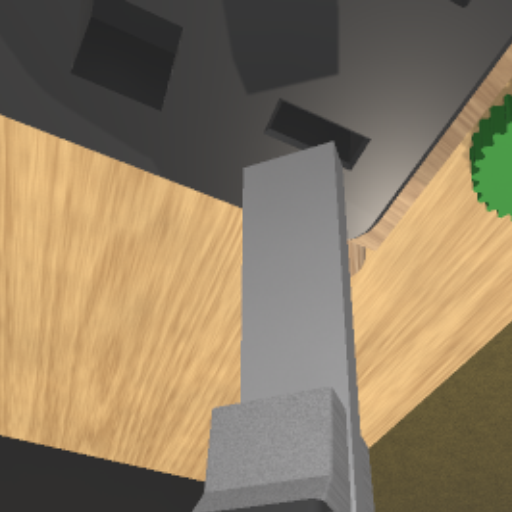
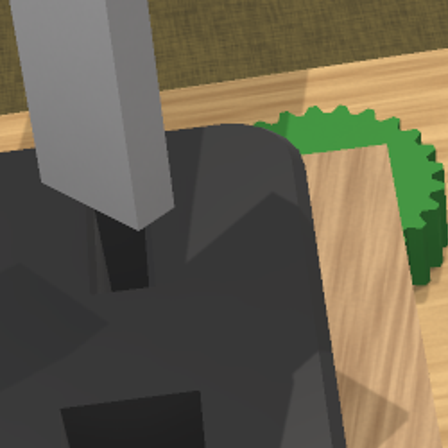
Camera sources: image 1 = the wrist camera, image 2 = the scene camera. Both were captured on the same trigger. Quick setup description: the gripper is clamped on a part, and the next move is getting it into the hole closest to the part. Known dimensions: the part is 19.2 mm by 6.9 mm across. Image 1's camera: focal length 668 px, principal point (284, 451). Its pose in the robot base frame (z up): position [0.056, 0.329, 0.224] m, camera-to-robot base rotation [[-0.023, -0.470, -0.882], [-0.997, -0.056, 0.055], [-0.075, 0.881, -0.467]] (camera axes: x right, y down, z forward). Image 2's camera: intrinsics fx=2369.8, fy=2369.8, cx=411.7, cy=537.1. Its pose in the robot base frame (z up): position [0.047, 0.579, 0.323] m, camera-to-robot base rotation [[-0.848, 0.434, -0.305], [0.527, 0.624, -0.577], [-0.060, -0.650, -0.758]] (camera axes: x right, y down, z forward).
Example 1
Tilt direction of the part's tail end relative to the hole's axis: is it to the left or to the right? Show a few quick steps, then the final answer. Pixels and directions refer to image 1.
Leading end at (292, 165)
50 mm back along its center line: (298, 378)
If it were straight, that would be at (272, 365)
The difference has a component of 27.3 px to the right
At about 5.79 px/mm, that's 27.3 / 5.79 = 4.7 mm
Its tail end leans asin(4.7 / 50) = 5° that way, so its leading end points to the left
Answer: right
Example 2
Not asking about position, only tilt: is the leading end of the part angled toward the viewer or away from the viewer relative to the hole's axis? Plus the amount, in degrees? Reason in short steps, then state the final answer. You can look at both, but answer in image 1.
If it were straight, the part would be seen about 39° from end-on
It's seen about 43° from end-on
Its tail end leans 43 - 39 = 4° away from the viewer, so its leading end points toward the viewer
Answer: toward, 4°
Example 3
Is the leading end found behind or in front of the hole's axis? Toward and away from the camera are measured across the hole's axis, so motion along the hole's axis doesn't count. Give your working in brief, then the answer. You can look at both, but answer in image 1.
Image 1: leading end at (292, 165), hole at (317, 136)
Image 2: leading end at (107, 197), hole at (119, 239)
Let g be the gap along the axis, d the offset away from image 1's camera, and s the offset to the right in image 1
s ≈ -4.5 mm
In image 1 it looks 5.8 mm out along the axis: 0.6 g + 0.8 d + 0.02 s = 5.8
In image 2 it looks -0.4 mm across the axis (right is positive): 0.96 d - 0.26 s = -0.4
Solving: g = 12.0 mm, d = -1.6 mm
Answer: in front
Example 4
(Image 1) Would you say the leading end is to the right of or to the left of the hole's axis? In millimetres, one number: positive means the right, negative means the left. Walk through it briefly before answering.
Leading end at (292, 165), hole at (317, 136)
Gap along the axis ≈ 12.0 mm
Pushed straight in, it lands at (296, 127)
Its miss has a component of 21.0 px to the left
Scale that way ≈ 4.66 px/mm
Offset = 21.0 / 4.66 = 4.5 mm
Answer: -4.5
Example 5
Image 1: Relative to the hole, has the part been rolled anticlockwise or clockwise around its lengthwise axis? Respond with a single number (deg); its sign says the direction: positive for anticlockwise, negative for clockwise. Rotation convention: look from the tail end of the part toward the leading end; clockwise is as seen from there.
43
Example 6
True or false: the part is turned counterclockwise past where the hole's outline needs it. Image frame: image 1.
True
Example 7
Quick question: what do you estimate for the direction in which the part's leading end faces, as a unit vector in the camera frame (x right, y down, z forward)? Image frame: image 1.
[-0.02, -0.92, 0.40]
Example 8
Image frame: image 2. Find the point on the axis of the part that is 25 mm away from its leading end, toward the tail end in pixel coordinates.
(83, 39)
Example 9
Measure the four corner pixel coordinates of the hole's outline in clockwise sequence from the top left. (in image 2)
(91, 198), (141, 192), (148, 282), (96, 289)
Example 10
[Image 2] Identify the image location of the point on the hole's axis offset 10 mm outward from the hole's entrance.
(108, 186)
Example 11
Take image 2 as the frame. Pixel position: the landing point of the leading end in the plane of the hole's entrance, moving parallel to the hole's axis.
(121, 262)
